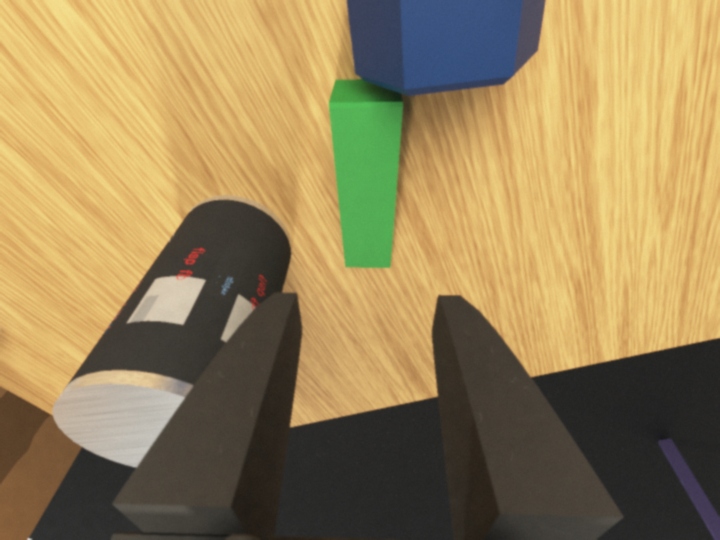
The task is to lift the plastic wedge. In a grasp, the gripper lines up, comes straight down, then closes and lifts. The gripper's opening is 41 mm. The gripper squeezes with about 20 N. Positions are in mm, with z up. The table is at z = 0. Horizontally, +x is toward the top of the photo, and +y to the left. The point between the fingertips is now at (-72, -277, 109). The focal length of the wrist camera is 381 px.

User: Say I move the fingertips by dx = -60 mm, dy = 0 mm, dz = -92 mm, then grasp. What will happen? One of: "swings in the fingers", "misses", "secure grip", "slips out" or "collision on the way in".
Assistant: misses

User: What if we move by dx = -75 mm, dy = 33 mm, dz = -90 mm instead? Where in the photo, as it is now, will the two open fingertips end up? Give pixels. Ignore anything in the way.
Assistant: (279, 289) and (346, 290)

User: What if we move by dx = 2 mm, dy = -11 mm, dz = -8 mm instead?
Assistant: (336, 290) and (466, 292)
